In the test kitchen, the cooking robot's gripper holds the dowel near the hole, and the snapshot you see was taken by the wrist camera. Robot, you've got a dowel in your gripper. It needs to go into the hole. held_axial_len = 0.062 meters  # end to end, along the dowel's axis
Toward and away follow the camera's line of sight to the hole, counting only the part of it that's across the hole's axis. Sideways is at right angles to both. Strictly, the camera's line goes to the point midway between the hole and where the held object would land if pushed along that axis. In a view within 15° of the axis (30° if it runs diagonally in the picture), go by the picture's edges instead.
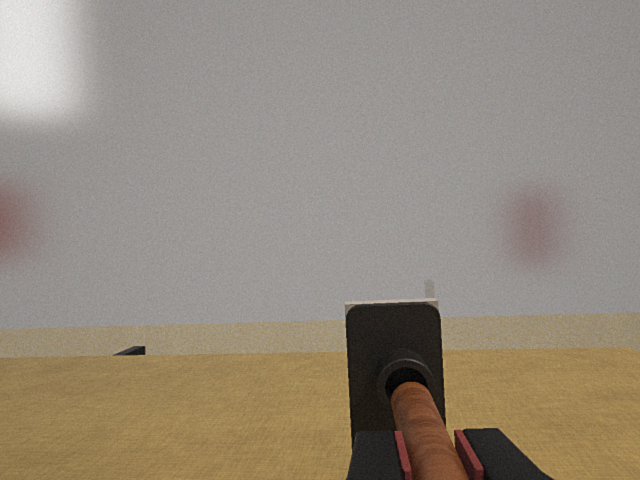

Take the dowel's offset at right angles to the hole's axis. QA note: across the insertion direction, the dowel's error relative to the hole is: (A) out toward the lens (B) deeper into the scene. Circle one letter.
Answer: B
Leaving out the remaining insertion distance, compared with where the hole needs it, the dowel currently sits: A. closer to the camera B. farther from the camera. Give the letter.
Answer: B
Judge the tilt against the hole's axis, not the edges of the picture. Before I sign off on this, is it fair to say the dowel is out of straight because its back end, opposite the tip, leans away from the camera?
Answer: Yes
